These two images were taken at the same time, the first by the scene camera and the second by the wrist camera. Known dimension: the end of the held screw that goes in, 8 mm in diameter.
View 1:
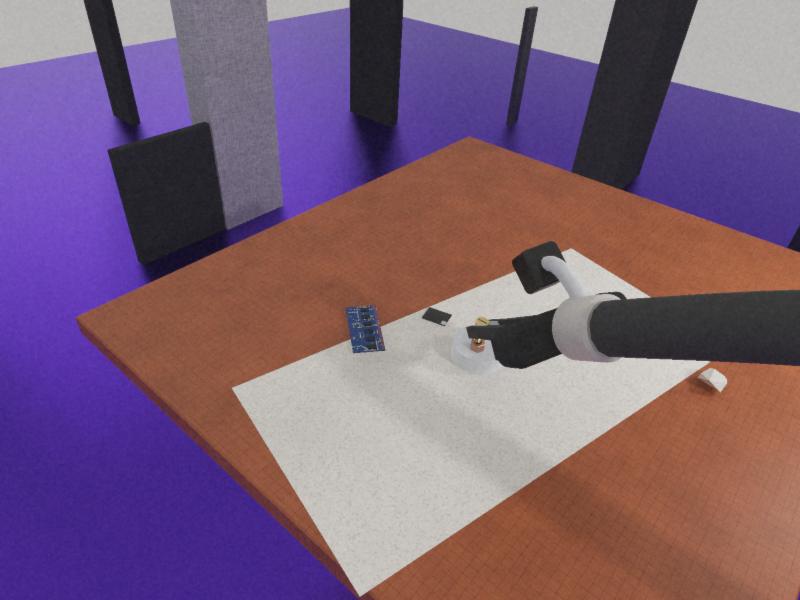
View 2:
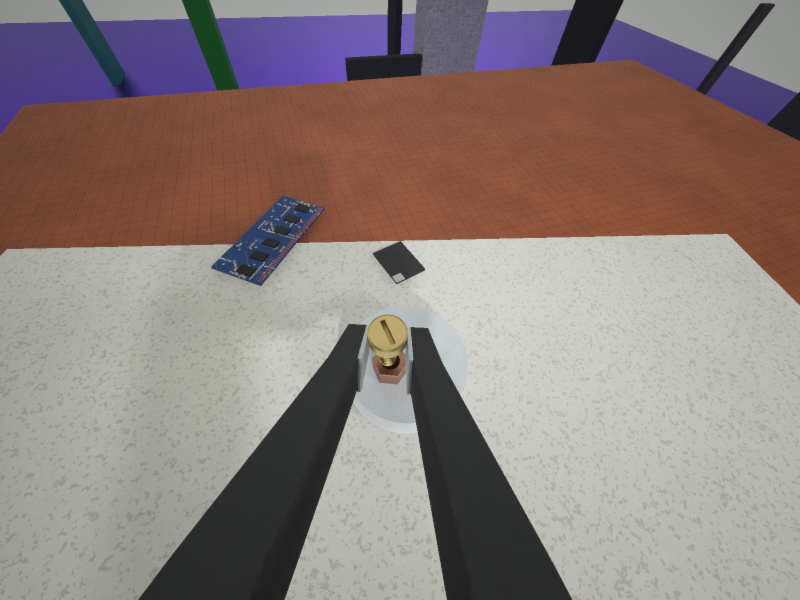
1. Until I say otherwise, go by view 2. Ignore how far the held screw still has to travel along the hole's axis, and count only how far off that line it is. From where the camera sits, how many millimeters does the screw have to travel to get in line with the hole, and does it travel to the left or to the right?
1.3 mm, to the right

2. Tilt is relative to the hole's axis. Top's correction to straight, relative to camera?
6° away from the camera.

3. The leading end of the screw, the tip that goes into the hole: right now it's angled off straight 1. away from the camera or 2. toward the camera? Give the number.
1

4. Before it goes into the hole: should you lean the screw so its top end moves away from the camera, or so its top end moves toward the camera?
away
